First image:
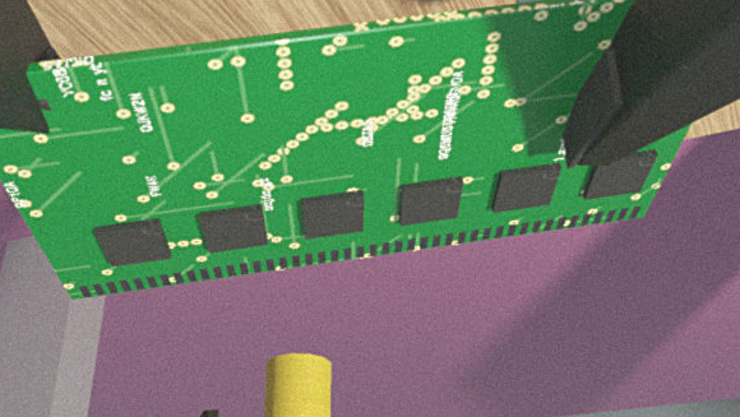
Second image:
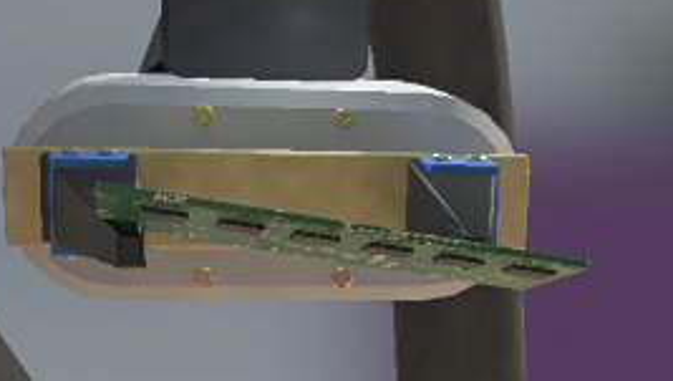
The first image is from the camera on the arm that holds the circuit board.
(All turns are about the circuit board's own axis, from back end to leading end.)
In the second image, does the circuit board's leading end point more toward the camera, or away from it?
toward
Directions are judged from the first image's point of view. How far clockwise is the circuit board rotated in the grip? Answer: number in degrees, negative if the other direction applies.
-8
